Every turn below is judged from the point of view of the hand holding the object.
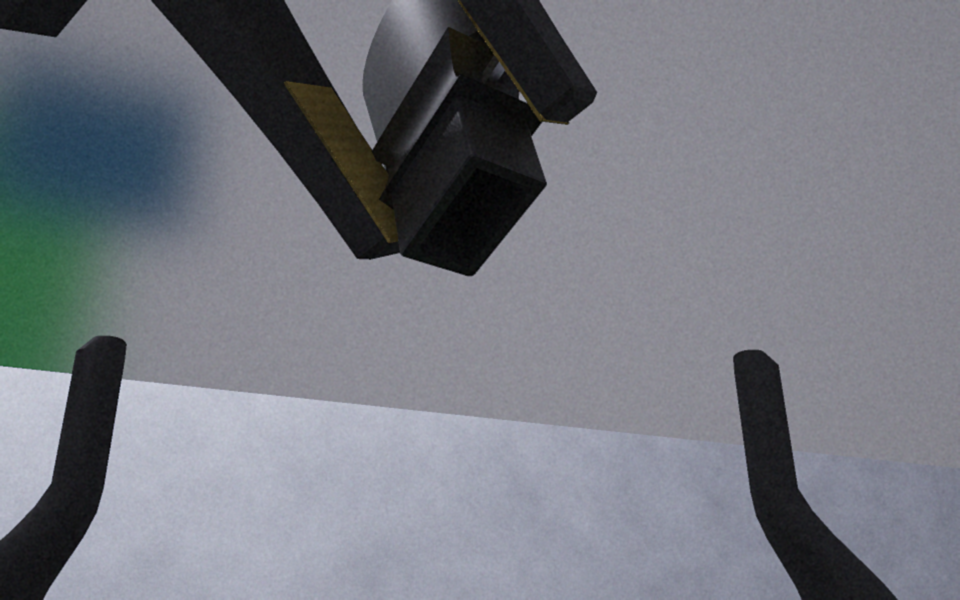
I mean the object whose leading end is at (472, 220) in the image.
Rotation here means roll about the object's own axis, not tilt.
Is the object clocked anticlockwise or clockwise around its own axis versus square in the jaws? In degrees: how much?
Clockwise, 18°
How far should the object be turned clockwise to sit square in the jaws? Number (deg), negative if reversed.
-18
